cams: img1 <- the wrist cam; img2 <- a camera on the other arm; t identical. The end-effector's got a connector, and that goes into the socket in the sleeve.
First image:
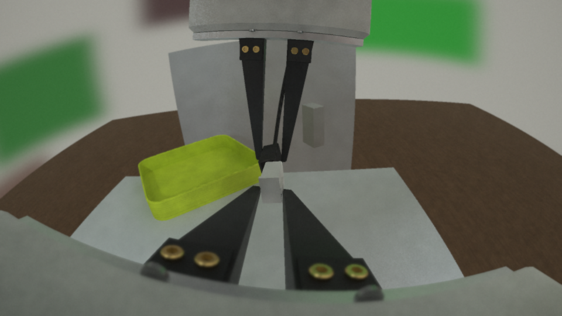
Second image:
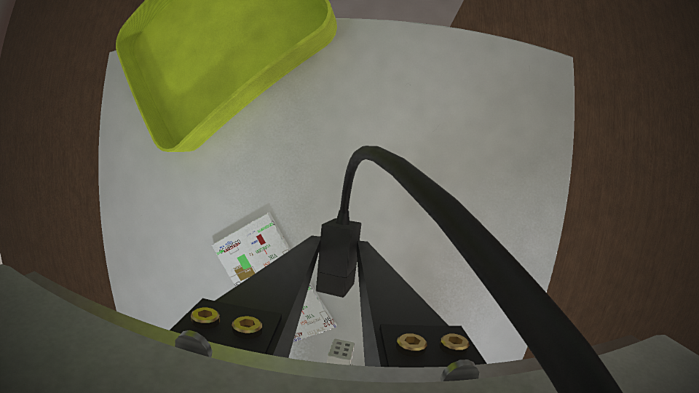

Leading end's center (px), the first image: x=275, y=172
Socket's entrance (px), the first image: x=269, y=170
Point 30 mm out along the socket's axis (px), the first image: x=265, y=191
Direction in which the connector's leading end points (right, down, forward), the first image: [0.10, -0.42, 0.90]
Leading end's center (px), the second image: x=341, y=348
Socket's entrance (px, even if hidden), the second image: x=335, y=287
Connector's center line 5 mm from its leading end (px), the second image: x=340, y=356
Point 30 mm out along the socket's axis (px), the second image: x=330, y=337
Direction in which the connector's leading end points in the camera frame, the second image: [0.15, -0.98, -0.11]
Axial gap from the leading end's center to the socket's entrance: 26.9 mm
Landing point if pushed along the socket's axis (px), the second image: x=347, y=300
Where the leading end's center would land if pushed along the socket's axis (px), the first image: x=277, y=155
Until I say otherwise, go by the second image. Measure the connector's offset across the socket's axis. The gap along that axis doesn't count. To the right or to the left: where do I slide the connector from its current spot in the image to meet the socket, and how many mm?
To the left, 6.3 mm
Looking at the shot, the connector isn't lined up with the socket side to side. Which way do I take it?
Left
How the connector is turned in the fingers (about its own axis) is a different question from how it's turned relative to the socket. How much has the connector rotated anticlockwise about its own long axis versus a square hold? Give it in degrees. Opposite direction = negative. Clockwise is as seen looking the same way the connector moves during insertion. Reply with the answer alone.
12.1
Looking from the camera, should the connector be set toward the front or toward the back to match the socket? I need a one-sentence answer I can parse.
It should be set toward the back.
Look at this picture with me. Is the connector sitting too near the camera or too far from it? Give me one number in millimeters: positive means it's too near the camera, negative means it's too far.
+13.2 mm
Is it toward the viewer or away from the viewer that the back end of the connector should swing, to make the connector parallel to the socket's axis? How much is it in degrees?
0.4° toward
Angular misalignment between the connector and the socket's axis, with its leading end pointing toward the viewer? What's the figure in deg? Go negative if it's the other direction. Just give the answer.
0.4
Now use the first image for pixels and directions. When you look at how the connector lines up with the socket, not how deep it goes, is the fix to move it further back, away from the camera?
Yes
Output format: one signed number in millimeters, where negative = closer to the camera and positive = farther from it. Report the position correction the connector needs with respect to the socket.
14.1
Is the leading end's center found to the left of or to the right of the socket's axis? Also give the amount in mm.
4.0 mm right
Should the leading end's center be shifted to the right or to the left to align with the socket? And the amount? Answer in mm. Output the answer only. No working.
4.0 mm left
